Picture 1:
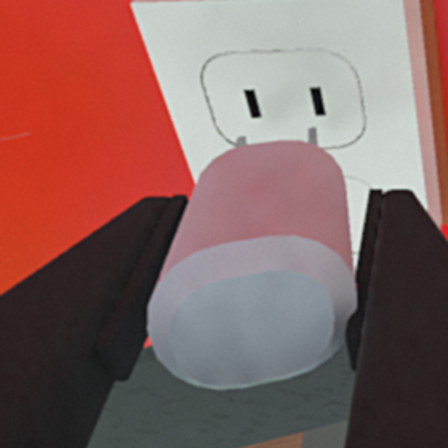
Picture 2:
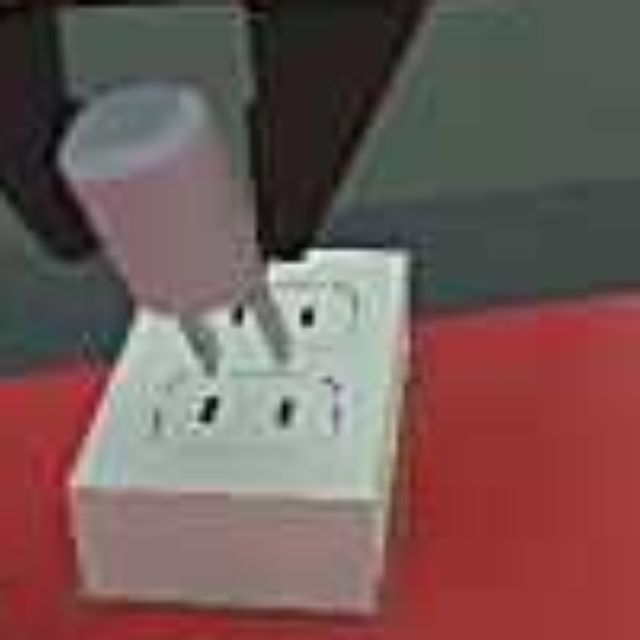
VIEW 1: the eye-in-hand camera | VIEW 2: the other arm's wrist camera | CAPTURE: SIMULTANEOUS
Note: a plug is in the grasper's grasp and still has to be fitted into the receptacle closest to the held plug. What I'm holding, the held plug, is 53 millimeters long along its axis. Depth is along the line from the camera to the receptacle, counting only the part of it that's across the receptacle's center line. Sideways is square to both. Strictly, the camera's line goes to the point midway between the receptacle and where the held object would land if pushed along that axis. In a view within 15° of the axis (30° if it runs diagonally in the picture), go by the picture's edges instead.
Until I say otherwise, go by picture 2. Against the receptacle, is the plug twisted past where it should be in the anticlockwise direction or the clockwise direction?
clockwise
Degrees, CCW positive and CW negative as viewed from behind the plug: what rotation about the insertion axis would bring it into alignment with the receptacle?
2°
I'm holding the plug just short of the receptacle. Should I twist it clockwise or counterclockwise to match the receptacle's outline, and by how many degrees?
Counterclockwise, 2 degrees.
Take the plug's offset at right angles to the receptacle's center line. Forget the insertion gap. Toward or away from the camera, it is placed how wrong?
Too far away from the camera
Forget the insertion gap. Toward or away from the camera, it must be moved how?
Toward the camera
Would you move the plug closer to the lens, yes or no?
Yes
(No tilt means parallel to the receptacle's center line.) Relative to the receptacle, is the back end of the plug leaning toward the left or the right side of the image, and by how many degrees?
Toward the left side, 17 degrees
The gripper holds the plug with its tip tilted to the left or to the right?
The tip is tilted to the right.
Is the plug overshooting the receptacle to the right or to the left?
right
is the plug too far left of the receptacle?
no
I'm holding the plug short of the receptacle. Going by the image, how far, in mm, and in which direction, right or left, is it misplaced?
1.2 mm, right
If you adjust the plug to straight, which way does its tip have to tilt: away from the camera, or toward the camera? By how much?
Toward the camera, 13 degrees
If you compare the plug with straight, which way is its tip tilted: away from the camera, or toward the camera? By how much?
Away from the camera, 13 degrees
